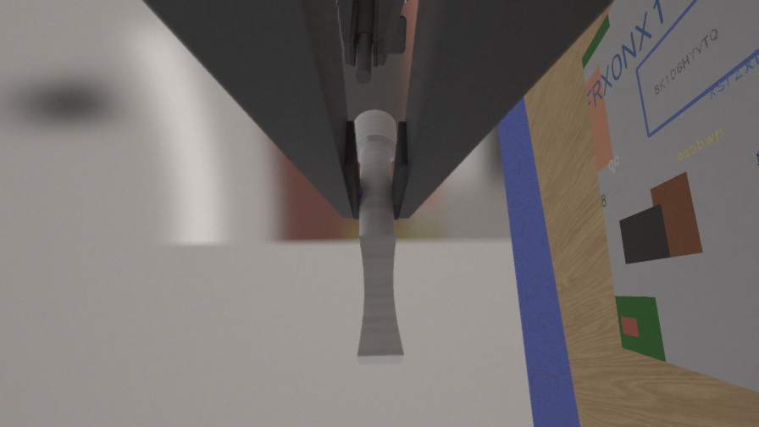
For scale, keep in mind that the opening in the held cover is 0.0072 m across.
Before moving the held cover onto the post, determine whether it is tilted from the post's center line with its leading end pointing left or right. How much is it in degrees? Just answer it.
Left, 1°
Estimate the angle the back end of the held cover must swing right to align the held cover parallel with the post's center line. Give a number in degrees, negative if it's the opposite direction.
-1
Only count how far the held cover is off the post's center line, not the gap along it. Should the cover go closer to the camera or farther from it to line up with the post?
Closer
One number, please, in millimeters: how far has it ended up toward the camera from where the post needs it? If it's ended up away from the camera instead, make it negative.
-2.0 mm
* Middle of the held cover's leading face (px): x=374, y=126
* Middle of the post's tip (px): x=363, y=77
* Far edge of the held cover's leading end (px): x=373, y=142
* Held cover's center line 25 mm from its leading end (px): x=375, y=175
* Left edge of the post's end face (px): x=355, y=76
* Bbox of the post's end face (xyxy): [355, 70, 370, 83]
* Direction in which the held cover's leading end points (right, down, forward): [-0.03, -0.83, 0.56]
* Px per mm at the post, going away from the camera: 2.1
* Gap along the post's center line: 28.7 mm
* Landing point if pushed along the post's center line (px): x=375, y=81
